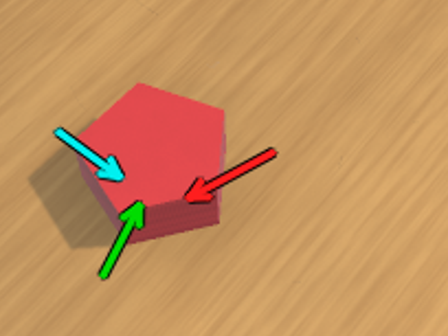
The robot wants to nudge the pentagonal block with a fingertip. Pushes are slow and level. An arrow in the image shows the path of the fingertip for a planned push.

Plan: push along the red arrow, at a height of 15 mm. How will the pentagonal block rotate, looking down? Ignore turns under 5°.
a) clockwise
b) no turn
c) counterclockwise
a
